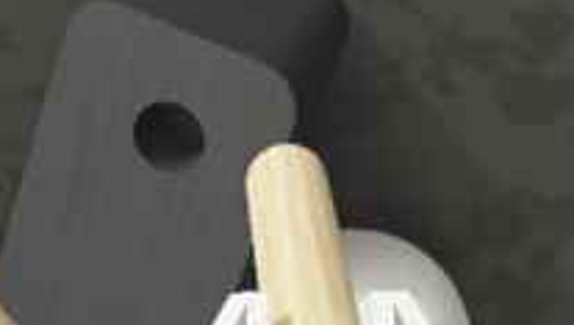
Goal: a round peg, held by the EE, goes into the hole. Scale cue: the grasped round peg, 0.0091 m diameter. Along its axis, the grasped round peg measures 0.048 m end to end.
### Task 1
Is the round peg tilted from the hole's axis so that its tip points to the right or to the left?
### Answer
left
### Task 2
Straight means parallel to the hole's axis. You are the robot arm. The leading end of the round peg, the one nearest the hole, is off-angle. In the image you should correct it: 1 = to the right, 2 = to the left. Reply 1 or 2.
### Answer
1
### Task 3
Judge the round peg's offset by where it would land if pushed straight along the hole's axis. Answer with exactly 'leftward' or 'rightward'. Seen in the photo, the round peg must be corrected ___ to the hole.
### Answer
leftward
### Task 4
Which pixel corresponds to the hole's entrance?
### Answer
(168, 137)
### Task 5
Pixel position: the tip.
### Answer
(285, 177)
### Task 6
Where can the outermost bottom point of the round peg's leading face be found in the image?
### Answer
(285, 203)
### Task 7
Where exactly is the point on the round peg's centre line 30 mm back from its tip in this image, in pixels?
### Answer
(310, 312)
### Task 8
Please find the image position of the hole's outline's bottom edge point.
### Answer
(168, 172)
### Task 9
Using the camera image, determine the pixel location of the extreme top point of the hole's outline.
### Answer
(168, 101)
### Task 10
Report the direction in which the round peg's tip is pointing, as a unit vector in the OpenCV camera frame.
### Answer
[-0.03, -0.22, 0.98]
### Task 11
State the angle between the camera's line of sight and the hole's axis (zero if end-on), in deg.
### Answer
30°
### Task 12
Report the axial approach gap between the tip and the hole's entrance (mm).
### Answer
8.5 mm
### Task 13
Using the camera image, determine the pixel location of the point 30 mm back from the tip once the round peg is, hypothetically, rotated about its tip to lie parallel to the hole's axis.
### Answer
(210, 309)
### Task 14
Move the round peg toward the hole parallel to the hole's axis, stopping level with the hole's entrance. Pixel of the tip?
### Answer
(303, 146)
